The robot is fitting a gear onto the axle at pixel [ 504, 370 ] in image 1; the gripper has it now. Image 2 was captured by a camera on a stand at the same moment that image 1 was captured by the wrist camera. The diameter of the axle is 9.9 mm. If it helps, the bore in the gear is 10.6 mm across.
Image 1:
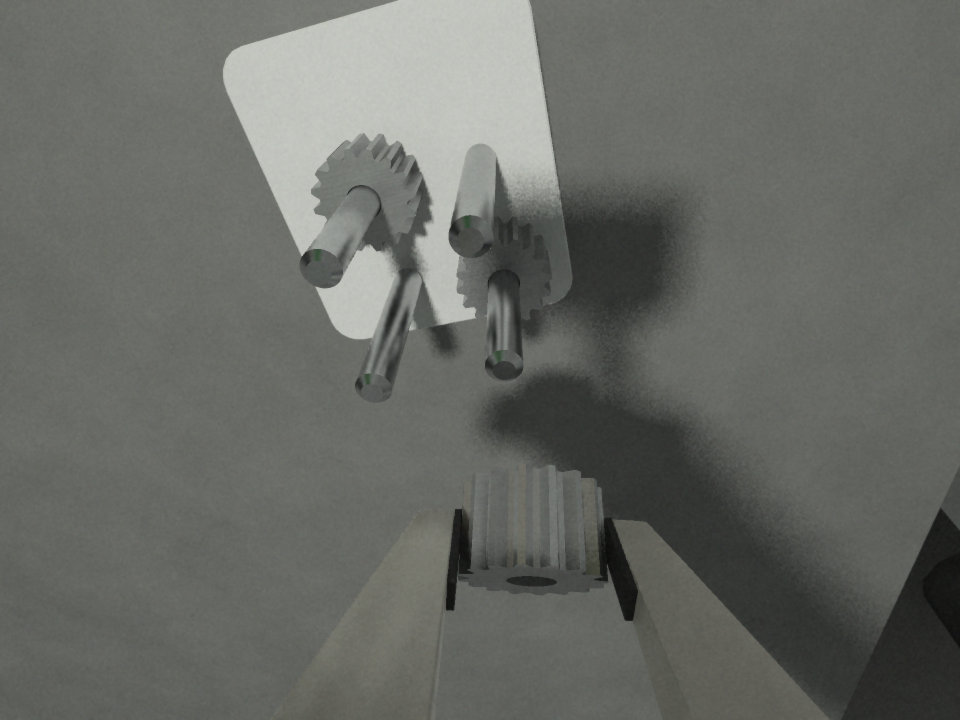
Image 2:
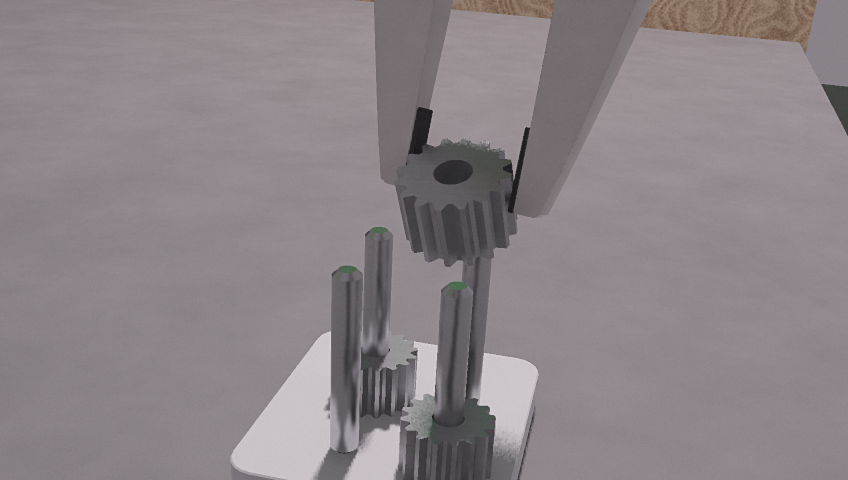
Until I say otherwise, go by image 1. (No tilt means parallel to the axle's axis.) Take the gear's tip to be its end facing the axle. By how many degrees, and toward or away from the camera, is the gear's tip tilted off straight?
22.1 degrees, toward the camera.
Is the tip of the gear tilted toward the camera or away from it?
toward
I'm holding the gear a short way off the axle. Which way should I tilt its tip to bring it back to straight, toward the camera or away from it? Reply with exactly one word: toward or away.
away
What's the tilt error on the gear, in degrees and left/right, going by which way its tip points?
2.3° right
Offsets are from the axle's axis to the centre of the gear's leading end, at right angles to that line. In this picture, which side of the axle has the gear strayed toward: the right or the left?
It has strayed toward the right.
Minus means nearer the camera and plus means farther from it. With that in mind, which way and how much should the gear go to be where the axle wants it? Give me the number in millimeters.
-15.5 mm
